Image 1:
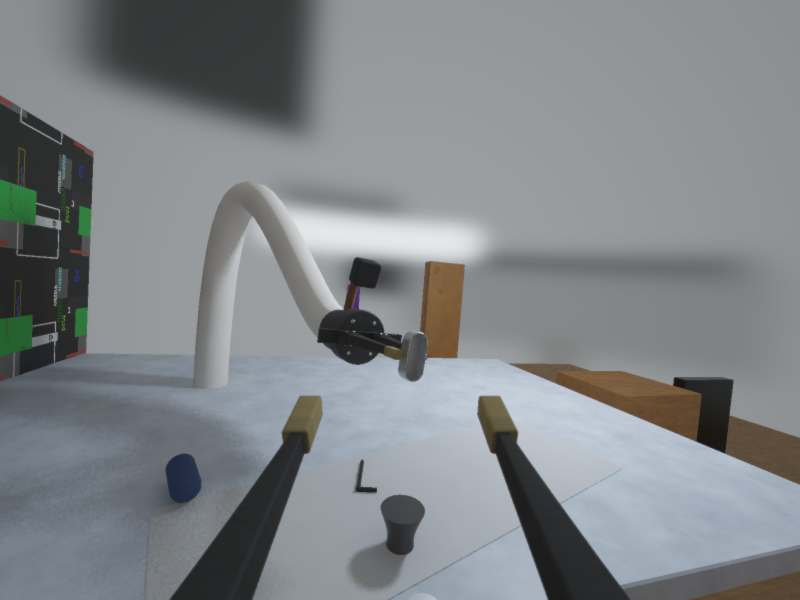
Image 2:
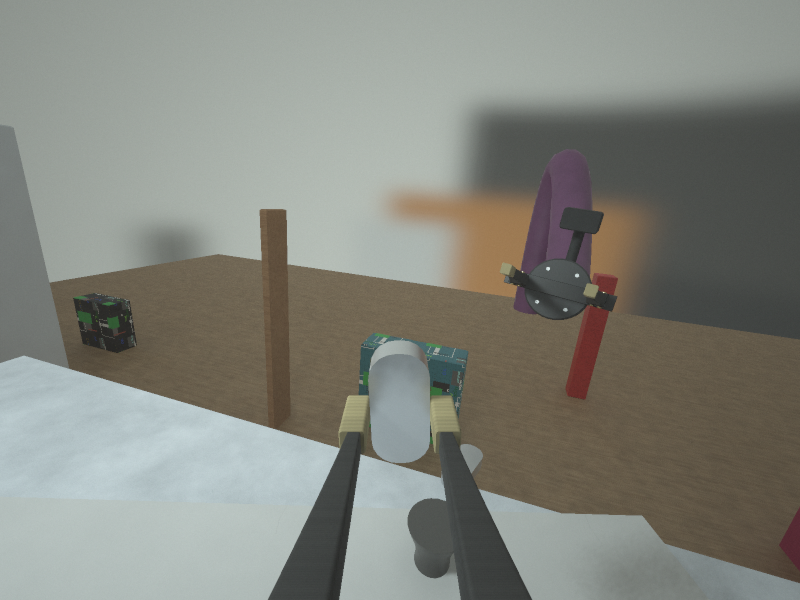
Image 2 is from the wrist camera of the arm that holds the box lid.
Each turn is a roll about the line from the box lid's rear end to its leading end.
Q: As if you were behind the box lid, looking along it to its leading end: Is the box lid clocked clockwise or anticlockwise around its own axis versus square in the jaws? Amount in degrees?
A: 1 degree anticlockwise
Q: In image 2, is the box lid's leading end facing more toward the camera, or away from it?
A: away
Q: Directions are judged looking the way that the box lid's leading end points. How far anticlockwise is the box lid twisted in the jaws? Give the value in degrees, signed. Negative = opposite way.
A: 1
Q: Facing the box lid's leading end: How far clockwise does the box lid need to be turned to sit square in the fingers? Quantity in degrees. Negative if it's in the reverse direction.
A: -1
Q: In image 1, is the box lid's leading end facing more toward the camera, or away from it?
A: toward
